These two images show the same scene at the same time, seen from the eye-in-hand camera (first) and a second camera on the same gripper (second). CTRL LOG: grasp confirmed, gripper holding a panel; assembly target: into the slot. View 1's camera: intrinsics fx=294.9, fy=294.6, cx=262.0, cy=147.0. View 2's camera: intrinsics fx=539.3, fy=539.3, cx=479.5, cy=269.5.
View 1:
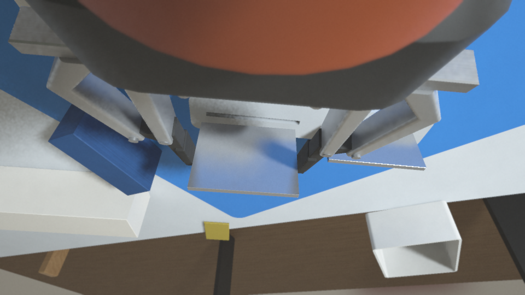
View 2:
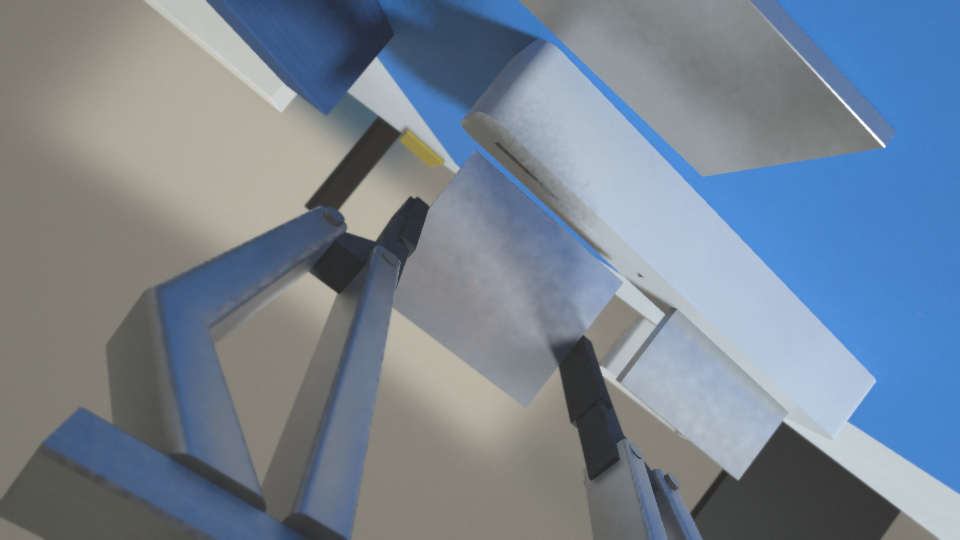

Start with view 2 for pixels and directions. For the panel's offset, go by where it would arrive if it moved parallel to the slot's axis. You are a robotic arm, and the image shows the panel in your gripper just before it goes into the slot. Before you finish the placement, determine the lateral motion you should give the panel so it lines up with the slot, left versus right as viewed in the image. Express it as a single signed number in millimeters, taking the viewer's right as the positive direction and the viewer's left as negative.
+4.2 mm
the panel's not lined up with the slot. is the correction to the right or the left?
to the right
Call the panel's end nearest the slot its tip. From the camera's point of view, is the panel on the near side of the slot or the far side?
The far side.
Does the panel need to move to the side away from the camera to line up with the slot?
No
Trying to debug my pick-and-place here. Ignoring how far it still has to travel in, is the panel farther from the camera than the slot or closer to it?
Farther
